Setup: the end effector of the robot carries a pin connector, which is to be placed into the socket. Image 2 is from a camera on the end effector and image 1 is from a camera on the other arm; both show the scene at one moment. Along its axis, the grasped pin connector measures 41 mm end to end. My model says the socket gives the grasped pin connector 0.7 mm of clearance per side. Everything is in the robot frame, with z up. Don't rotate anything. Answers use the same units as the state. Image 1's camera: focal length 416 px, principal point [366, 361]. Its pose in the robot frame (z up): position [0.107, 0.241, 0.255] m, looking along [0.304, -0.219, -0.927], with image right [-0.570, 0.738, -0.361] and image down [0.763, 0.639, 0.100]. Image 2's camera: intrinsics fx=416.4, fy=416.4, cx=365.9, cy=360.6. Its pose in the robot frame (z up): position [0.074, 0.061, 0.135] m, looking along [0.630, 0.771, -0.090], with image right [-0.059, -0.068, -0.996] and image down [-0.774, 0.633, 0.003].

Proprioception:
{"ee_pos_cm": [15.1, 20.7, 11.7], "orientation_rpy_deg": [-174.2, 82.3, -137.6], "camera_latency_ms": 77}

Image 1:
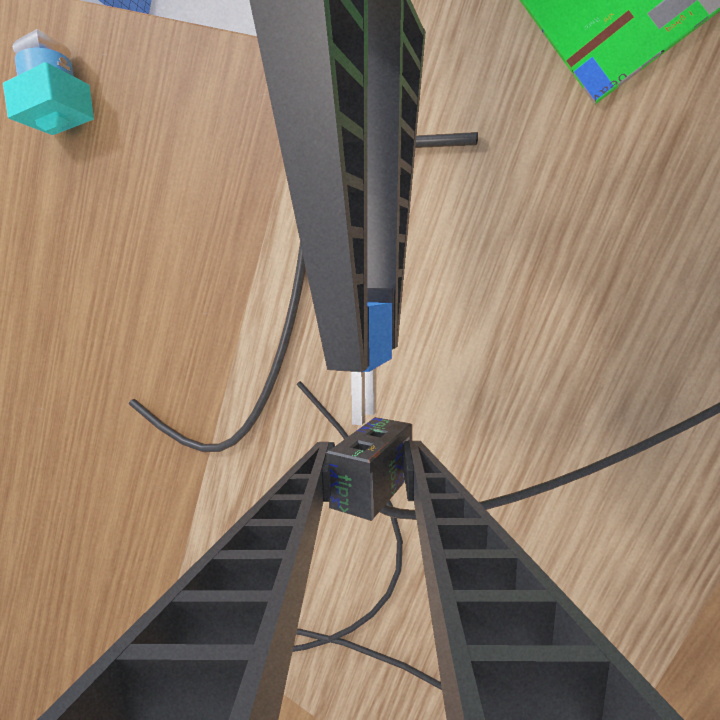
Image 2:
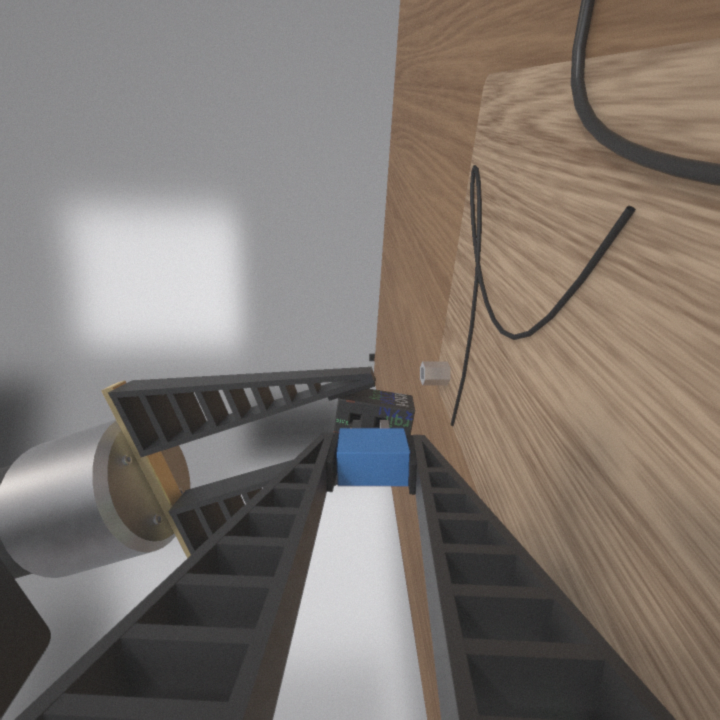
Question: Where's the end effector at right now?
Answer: [15.1, 20.7, 11.7]
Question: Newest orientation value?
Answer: [-174.2, 82.3, -137.6]
